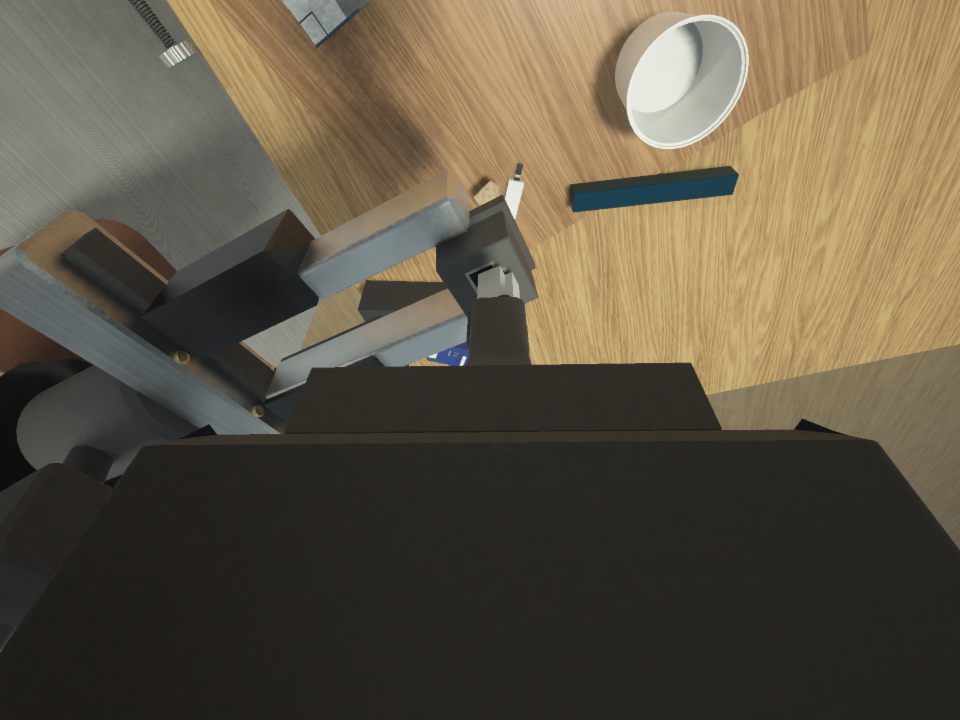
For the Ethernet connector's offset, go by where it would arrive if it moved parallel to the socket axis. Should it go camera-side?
No.

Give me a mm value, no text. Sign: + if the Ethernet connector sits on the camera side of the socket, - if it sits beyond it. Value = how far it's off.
0.9

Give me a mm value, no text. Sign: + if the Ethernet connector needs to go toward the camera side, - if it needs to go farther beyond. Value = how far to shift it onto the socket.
-0.9

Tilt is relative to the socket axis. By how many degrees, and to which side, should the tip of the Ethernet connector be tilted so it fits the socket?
5° to the left

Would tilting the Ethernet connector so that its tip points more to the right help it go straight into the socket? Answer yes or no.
no

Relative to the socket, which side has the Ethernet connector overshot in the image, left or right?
Right
